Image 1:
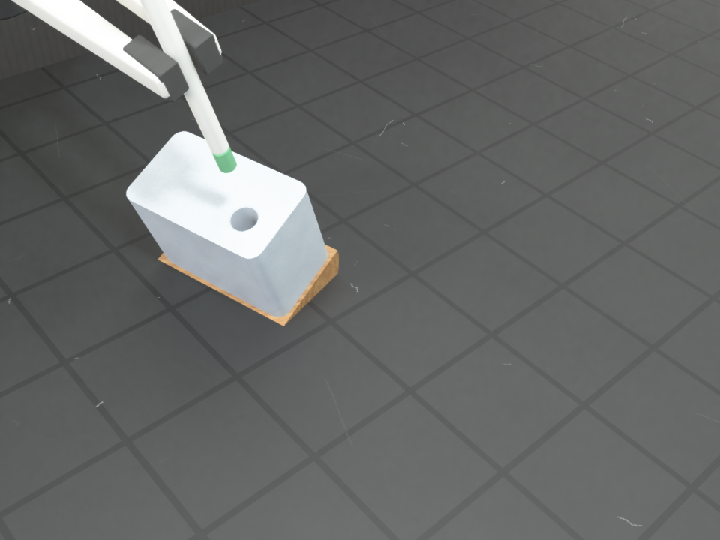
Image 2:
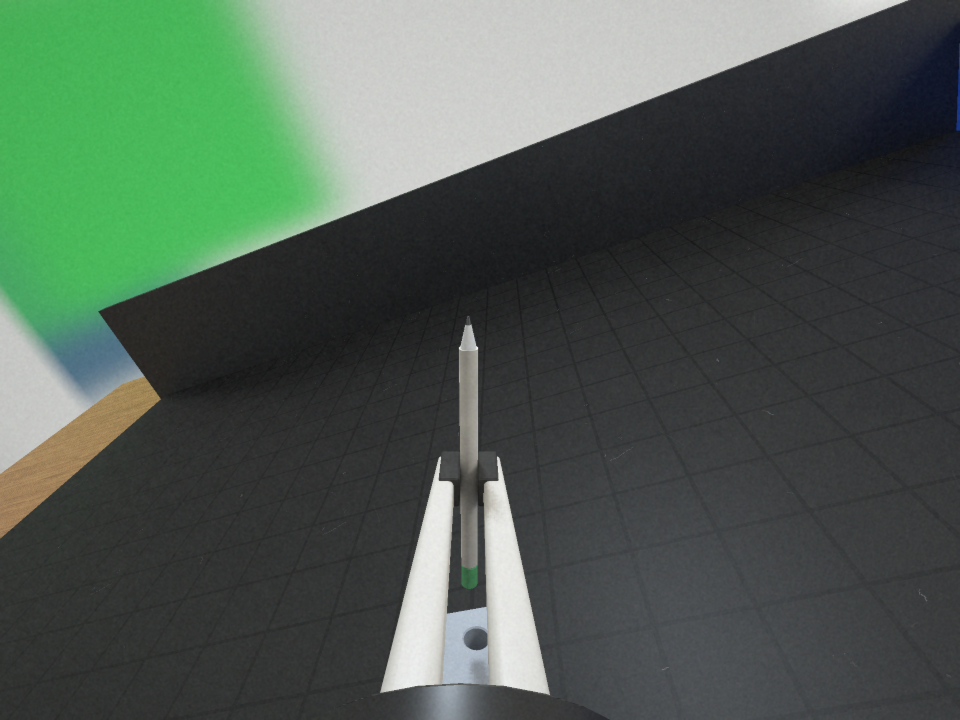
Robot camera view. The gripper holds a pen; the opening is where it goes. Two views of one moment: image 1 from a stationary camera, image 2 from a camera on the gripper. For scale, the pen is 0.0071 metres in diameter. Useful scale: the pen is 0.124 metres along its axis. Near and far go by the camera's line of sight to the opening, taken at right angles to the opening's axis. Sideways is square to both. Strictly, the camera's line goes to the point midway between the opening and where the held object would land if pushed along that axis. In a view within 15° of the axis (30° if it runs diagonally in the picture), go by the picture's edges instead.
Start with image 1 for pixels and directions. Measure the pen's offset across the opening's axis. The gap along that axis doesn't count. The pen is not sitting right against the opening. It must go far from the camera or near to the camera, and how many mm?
Near to the camera, by 0.9 mm.
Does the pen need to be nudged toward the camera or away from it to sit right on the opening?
Toward it
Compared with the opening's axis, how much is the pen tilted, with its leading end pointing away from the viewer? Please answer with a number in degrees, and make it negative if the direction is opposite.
0
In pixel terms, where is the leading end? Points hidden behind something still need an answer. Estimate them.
(228, 167)
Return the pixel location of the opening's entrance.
(243, 218)
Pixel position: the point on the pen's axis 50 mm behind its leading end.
(187, 76)
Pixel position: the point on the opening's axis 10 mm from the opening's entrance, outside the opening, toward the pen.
(237, 204)
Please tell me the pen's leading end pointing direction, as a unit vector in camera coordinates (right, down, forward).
[0.14, 0.50, 0.85]
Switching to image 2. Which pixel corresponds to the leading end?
(469, 584)
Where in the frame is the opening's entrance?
(476, 638)
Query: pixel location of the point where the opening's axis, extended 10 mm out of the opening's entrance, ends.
(476, 621)
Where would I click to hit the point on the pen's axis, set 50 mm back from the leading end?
(469, 490)
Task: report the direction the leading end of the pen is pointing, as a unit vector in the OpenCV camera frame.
[0.00, 0.93, 0.36]
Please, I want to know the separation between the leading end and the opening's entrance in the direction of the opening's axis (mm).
31.9 mm
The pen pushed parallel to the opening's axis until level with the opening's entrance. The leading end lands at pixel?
(469, 637)
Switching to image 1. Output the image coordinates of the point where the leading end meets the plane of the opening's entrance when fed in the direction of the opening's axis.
(249, 213)
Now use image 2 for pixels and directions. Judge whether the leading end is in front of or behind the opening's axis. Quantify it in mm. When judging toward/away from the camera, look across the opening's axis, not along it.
behind, 0.3 mm
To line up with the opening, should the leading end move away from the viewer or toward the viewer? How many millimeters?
toward, 0.3 mm
